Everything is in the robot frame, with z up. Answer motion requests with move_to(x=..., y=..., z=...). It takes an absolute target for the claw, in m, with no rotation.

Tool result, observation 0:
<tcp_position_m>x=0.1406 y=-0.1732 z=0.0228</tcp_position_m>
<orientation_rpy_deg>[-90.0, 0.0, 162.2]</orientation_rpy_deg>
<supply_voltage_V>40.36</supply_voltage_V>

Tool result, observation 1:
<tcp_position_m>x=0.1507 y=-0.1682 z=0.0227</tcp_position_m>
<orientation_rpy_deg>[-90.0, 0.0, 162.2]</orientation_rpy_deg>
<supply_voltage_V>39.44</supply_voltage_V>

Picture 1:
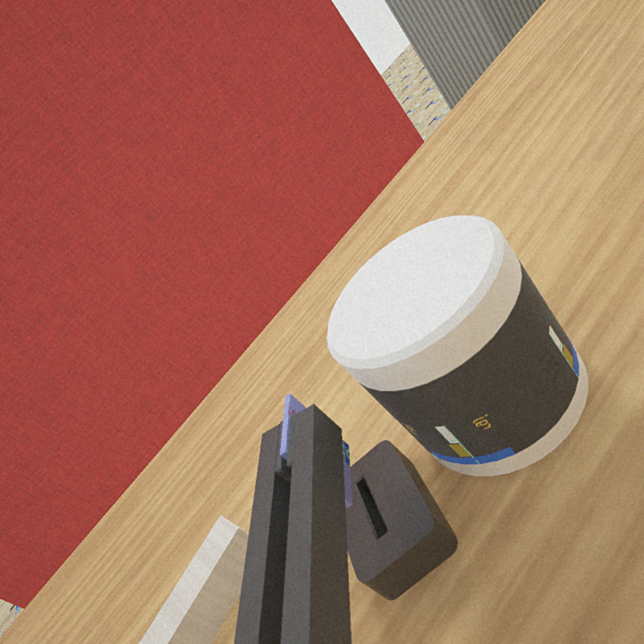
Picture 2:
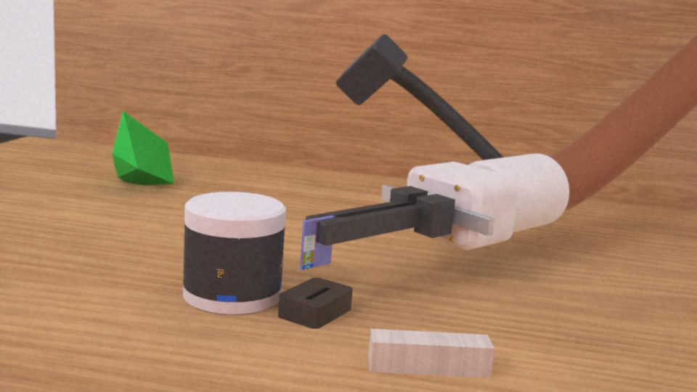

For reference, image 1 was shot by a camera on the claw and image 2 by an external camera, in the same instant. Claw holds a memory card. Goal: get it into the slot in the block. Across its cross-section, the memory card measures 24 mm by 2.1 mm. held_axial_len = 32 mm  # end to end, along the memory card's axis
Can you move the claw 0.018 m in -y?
move_to(x=0.1507, y=-0.1862, z=0.0227)

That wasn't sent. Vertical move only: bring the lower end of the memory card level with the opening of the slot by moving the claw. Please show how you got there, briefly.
Now at x=0.1507 y=-0.1682 z=0.0227
Move by x=0.0000 y=0.0000 z=-0.0169
x: 0.1507 + 0.0000 = 0.1507
y: -0.1682 + 0.0000 = -0.1682
z: 0.0227 - 0.0169 = 0.0058
So: move_to(x=0.1507, y=-0.1682, z=0.0058)

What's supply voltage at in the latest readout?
39.44 V

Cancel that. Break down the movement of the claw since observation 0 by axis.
x=0.0101 y=0.0050 z=-0.0001
